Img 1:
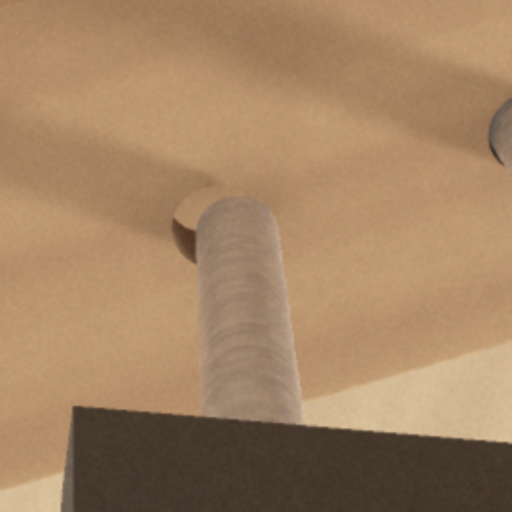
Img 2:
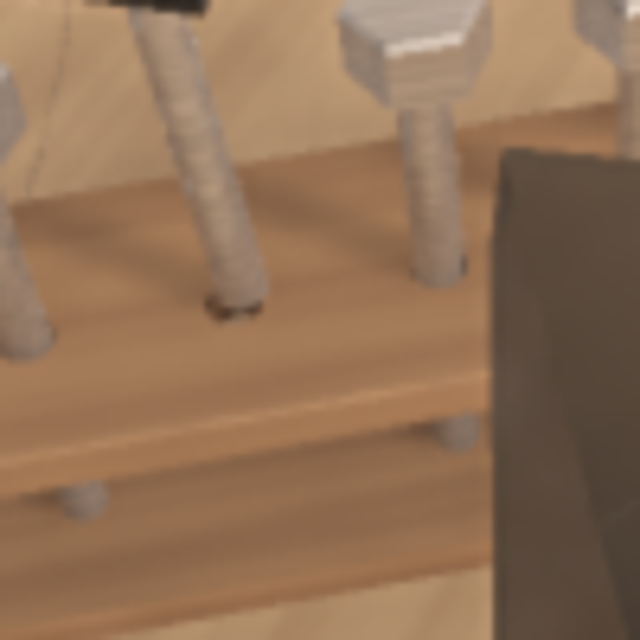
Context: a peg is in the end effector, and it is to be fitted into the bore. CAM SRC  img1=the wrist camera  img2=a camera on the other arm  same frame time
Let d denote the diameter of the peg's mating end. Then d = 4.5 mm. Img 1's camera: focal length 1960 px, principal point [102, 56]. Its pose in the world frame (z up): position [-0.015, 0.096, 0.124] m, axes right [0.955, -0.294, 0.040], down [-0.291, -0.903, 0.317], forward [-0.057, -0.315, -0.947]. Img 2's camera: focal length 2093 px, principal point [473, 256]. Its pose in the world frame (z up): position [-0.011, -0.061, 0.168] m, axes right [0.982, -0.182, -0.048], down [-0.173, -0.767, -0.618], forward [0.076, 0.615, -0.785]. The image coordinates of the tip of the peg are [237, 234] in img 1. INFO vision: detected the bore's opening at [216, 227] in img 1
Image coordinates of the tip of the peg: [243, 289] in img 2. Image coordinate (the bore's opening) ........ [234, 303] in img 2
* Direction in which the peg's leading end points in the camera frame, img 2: [0.12, 0.66, 0.75]
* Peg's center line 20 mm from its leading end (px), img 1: [250, 396]
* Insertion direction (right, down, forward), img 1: [-0.04, -0.32, 0.95]
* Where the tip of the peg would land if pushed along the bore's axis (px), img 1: [233, 222]
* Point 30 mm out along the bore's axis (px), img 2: [179, 63]
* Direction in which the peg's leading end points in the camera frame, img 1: [0.04, -0.27, 0.96]
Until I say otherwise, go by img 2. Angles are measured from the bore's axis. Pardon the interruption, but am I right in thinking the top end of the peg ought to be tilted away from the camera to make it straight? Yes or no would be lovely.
No
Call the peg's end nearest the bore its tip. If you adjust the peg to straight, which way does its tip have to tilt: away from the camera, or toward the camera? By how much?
Away from the camera, 4 degrees
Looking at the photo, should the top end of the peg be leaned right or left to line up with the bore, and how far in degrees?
Right, 3°
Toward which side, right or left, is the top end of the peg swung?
left
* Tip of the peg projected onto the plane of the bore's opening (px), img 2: [245, 301]
